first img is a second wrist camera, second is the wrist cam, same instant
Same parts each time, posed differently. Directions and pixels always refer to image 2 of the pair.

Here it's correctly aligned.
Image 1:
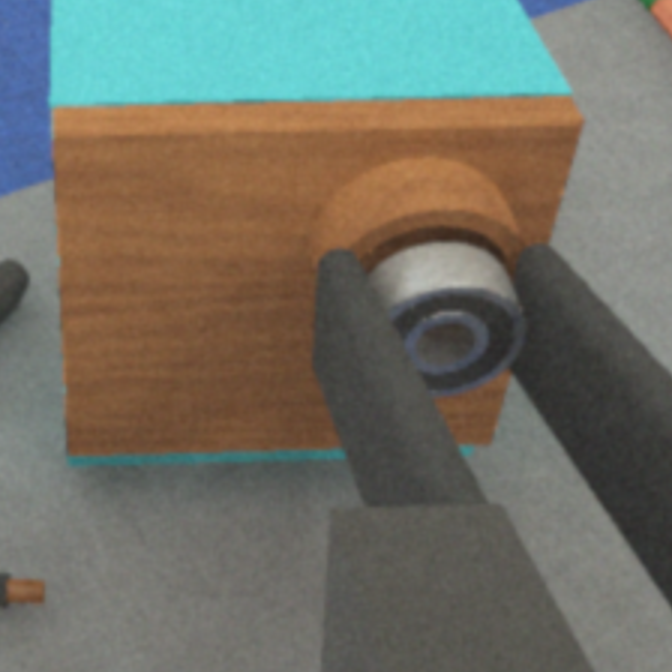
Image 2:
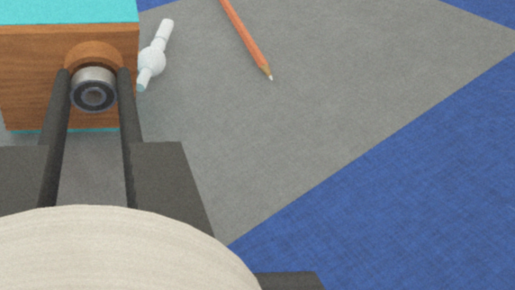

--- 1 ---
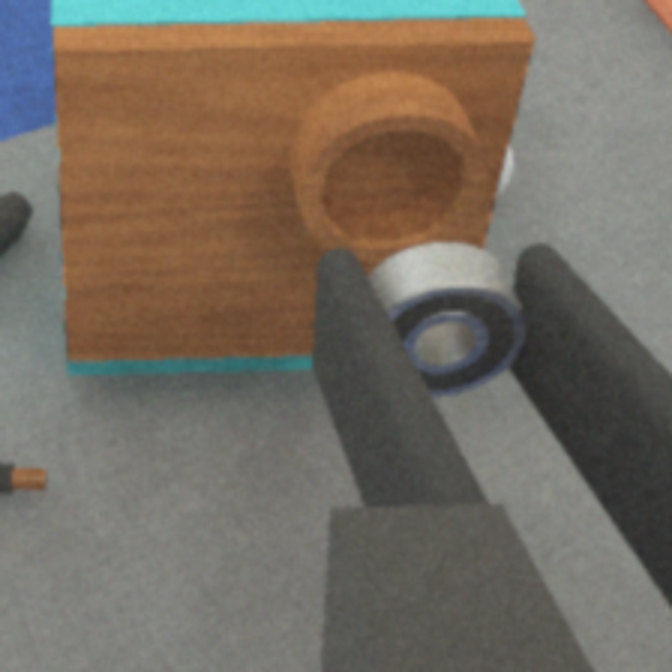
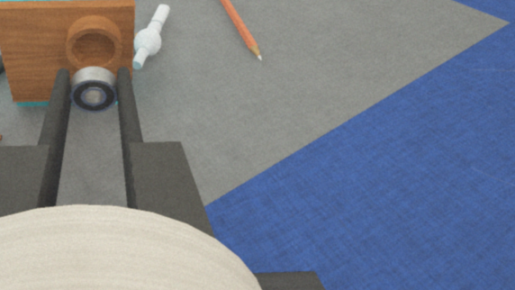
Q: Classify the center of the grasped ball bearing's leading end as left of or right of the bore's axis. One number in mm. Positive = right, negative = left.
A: 0.0
